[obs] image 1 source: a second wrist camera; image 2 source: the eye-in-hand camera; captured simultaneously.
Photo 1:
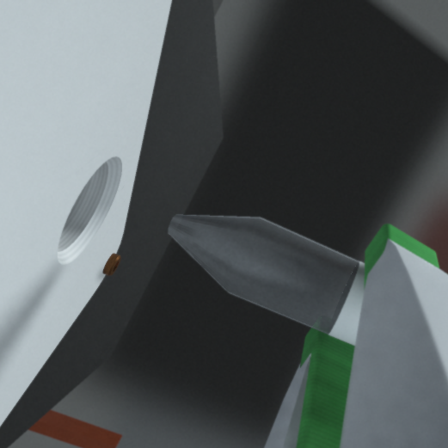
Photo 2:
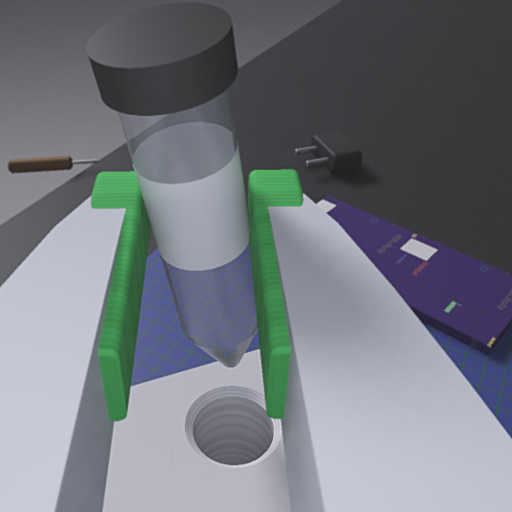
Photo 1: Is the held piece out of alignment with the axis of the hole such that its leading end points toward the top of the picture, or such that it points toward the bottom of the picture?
Down
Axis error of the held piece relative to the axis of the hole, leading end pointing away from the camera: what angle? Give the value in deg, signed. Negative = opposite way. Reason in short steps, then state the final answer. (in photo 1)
If it were straight, the held piece would be seen about 84° from end-on
It's seen about 74° from end-on
Its tail end leans 84 - 74 = 10° nearer to the camera, so its leading end points further from the camera
Answer: 10
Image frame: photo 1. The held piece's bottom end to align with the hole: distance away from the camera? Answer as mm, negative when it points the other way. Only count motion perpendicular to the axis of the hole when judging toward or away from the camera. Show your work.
Photo 1: leading end at (173, 224), hole at (91, 211)
Photo 2: leading end at (231, 359), hole at (233, 424)
Let g be the gap along the axis, d the offset away from photo 1's camera, and s the offset downward in photo 1
s ≈ -4.3 mm
In photo 1 it looks 12.1 mm out along the axis: 0.97 g + 0.23 d + 0.01 s = 12.1
In photo 2 it looks 12.5 mm out along the axis: 0.59 g + 0.7 d - 0.4 s = 12.5
Solving: g = 11.1 mm, d = 6.1 mm
Answer: -6.1
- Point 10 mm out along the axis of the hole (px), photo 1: (152, 241)
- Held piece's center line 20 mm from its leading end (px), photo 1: (275, 268)
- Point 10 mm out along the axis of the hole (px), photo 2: (234, 392)
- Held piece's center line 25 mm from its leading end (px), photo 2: (212, 275)
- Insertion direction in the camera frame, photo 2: [0.01, 0.81, 0.59]
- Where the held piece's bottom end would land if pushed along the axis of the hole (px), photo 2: (230, 394)
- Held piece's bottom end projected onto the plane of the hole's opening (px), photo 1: (112, 193)
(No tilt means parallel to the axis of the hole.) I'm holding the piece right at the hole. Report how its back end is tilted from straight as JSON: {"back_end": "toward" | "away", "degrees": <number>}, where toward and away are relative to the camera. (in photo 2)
{"back_end": "toward", "degrees": 6}
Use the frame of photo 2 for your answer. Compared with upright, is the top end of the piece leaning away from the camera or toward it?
toward
